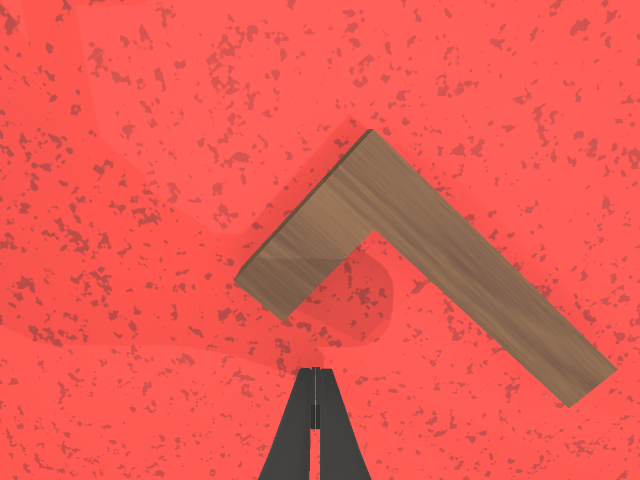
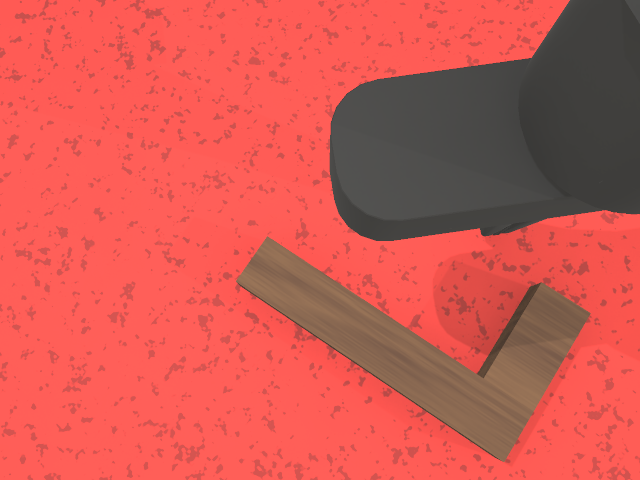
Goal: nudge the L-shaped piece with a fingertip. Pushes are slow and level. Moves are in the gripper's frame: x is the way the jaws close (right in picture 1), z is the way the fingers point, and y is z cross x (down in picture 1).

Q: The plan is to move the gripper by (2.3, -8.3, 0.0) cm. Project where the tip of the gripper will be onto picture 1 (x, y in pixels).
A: (386, 157)

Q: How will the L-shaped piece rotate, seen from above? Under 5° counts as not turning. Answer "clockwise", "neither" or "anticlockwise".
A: clockwise

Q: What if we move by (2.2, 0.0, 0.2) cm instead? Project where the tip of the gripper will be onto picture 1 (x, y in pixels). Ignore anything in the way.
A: (372, 375)

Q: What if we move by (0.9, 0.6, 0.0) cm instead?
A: (337, 391)

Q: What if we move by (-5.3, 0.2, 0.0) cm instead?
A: (177, 381)

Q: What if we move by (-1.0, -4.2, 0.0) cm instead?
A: (288, 275)
